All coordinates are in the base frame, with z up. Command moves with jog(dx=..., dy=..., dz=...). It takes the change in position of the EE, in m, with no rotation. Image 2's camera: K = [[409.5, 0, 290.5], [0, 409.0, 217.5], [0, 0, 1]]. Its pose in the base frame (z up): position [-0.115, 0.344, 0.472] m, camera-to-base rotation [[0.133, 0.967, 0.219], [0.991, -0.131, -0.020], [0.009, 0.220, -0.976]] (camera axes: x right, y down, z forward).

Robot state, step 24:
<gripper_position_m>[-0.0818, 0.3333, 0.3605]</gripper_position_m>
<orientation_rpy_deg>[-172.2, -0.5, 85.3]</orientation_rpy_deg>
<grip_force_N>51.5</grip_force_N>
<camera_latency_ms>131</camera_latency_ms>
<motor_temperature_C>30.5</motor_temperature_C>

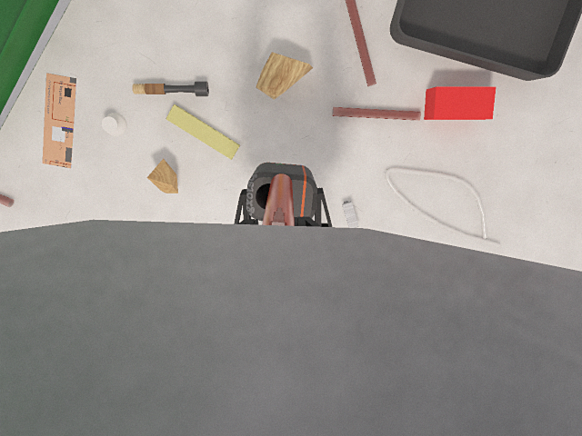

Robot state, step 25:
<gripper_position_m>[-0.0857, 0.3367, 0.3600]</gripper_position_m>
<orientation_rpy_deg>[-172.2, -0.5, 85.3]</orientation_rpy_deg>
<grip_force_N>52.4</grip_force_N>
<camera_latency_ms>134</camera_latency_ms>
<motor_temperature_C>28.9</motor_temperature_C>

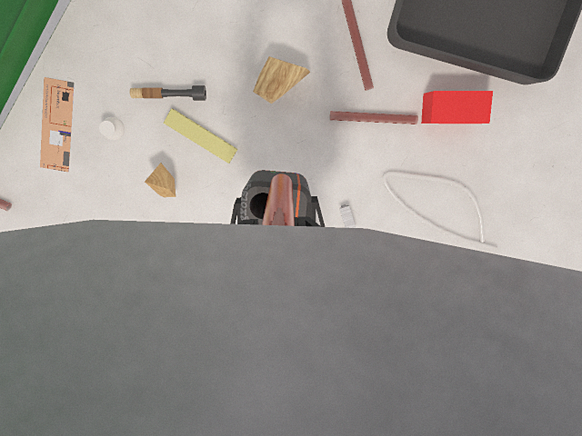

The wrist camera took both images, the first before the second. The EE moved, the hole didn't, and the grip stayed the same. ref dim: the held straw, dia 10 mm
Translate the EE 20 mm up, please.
jog(dx=0.0000, dy=0.0000, dz=0.0200)
